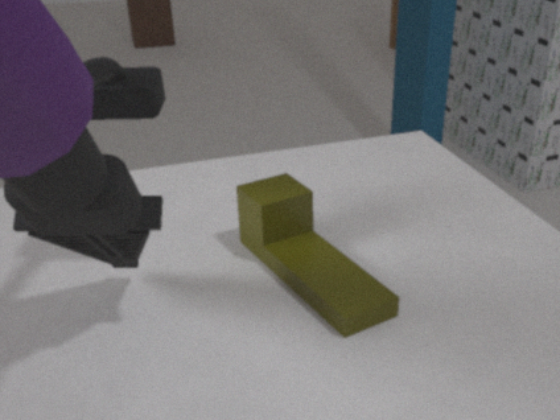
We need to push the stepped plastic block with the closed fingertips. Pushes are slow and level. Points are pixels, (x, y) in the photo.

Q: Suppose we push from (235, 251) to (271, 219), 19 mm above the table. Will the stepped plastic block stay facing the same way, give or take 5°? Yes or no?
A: No
